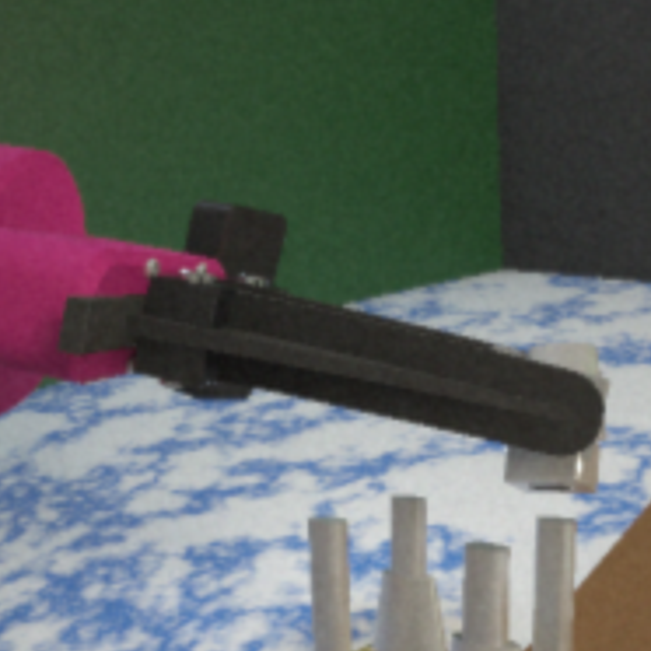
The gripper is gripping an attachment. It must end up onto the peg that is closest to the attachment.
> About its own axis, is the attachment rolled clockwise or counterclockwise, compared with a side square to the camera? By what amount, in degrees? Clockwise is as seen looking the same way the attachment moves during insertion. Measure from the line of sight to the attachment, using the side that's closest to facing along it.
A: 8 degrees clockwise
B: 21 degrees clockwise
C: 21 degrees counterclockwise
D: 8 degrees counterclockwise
B
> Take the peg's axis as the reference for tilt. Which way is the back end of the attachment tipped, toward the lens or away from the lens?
Away from the lens
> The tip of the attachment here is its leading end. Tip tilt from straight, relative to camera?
21° toward the camera.
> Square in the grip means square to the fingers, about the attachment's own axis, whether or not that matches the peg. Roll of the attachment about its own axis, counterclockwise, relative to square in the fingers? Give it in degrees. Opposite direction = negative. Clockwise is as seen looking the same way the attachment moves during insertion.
-24
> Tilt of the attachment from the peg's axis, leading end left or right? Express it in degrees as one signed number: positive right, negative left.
-2
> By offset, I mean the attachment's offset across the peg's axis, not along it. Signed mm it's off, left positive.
1.7 mm
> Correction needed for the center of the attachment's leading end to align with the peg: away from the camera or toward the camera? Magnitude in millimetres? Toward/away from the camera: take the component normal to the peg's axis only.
Unclear from this view: somewhere between 6.0 mm toward and 11.0 mm away. A closer look or another angle would help.
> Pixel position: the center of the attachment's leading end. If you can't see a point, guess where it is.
[550, 487]
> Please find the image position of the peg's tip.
[556, 519]
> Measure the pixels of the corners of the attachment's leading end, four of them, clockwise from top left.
[501, 481], [578, 481], [598, 494], [525, 493]
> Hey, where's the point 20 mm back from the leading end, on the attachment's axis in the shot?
[557, 407]
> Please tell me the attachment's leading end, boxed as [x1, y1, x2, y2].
[501, 481, 598, 494]
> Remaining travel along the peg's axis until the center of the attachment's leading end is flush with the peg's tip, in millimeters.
9.5 mm
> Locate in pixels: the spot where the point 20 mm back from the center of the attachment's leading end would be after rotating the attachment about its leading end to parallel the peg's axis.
[554, 404]
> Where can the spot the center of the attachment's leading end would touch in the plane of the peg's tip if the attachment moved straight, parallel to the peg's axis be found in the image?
[549, 526]
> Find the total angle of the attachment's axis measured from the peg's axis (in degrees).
21
